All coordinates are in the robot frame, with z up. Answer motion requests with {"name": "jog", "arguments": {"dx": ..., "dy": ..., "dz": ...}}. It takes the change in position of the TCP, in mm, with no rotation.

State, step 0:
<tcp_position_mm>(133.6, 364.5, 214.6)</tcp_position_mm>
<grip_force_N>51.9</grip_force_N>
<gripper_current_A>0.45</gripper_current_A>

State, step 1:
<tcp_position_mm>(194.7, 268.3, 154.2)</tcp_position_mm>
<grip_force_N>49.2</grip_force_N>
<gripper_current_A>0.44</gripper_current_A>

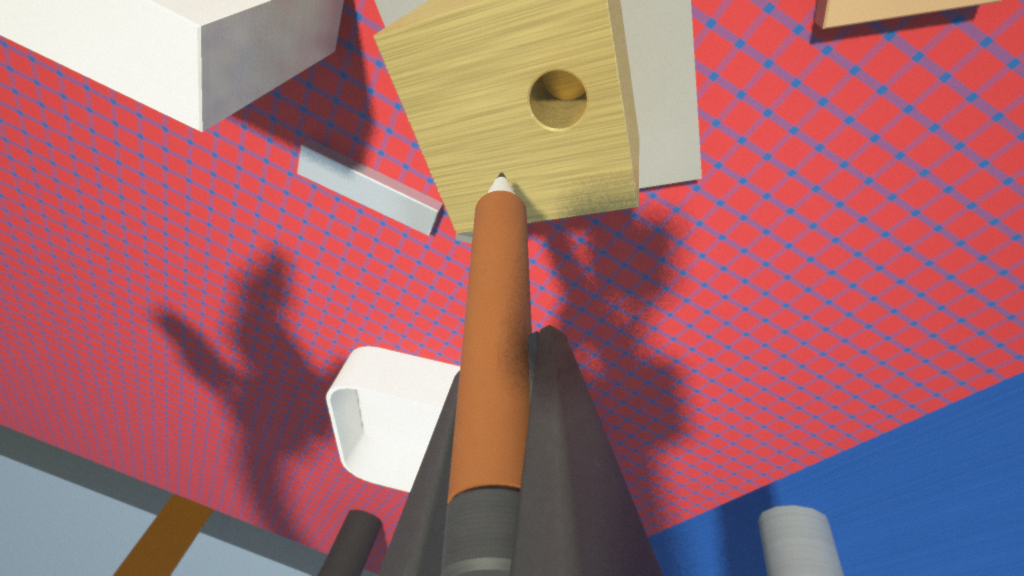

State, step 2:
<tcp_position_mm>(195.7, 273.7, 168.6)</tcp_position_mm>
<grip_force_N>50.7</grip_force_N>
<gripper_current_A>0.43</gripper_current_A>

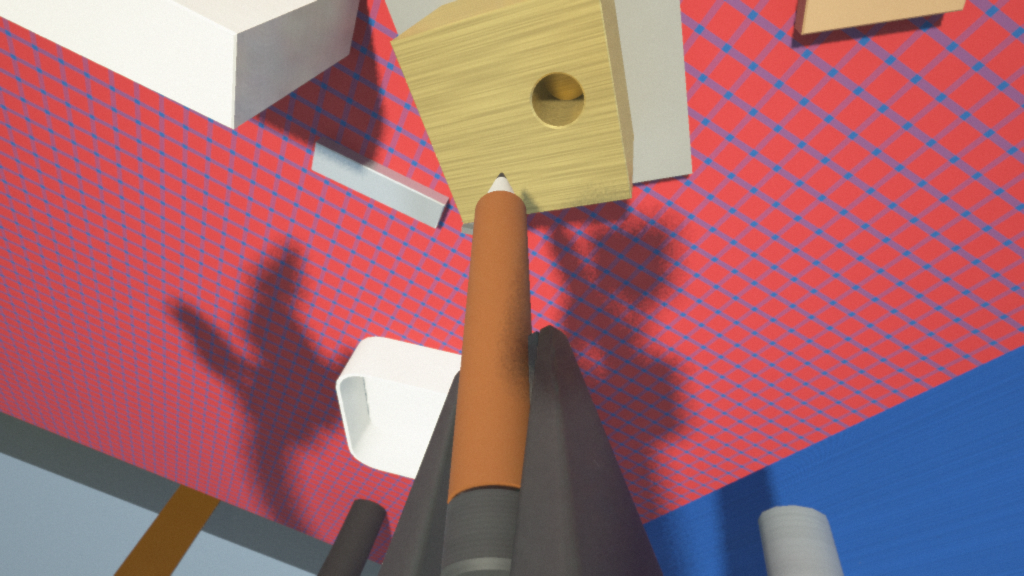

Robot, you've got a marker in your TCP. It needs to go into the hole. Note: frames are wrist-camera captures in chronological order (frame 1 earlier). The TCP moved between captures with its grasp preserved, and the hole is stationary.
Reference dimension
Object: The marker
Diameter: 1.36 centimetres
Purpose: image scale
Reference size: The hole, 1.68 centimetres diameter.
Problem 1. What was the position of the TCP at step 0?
(133.6, 364.5, 214.6)
